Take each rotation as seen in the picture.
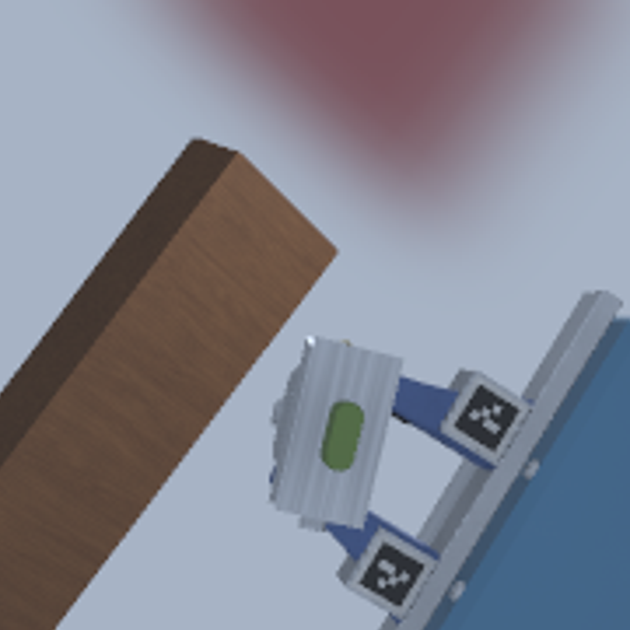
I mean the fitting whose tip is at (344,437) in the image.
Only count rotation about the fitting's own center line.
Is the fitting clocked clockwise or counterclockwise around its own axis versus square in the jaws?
Counterclockwise
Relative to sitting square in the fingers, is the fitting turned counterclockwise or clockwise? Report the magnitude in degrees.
17.7 deg counterclockwise
